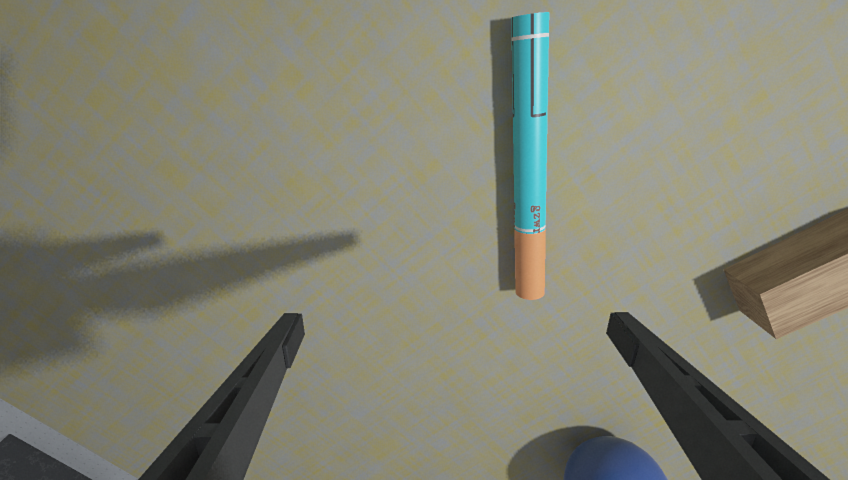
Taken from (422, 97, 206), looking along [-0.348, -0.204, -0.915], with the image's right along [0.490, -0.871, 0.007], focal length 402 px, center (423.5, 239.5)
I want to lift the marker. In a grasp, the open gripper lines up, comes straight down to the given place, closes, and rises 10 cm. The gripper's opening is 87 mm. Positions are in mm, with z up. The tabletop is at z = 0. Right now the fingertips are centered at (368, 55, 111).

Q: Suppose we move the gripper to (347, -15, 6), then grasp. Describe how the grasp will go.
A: It's held firmly, and lifts cleanly.

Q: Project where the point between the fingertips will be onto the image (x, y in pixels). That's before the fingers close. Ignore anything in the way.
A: (525, 290)

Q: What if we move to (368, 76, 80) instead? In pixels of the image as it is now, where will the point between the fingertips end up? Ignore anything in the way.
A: (395, 245)

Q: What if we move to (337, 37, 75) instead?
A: (446, 343)
